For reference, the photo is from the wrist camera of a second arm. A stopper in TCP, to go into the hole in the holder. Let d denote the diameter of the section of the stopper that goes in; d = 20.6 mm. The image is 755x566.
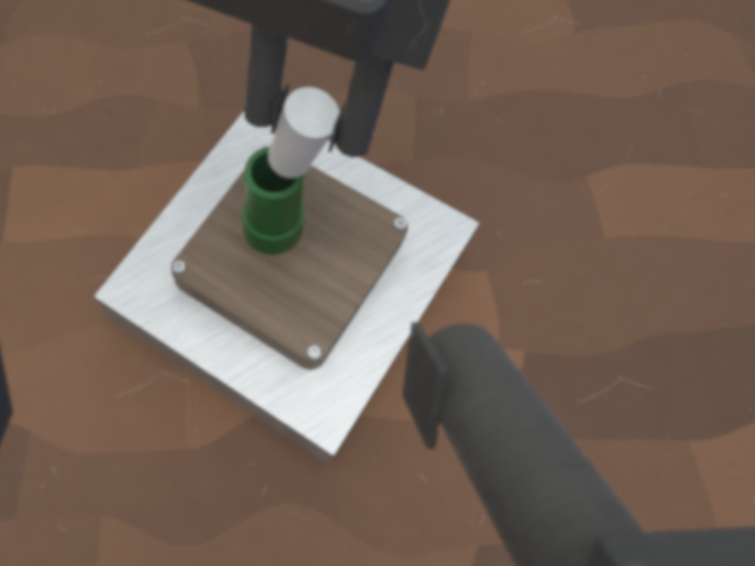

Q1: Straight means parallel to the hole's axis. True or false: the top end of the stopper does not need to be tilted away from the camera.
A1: False
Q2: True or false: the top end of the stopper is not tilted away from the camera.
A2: True
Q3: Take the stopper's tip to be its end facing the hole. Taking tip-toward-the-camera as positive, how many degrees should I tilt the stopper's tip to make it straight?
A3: 3.3 degrees
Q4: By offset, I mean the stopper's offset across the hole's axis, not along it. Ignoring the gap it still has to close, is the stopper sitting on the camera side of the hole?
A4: No
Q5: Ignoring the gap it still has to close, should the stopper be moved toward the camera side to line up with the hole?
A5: Yes
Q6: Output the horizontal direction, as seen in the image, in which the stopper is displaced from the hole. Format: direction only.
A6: right
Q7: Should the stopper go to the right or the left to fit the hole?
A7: It should go to the left.
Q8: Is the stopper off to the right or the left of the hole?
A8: It's off to the right.
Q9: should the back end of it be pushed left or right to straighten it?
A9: left
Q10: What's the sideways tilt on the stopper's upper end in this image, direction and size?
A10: Right, 12.2°
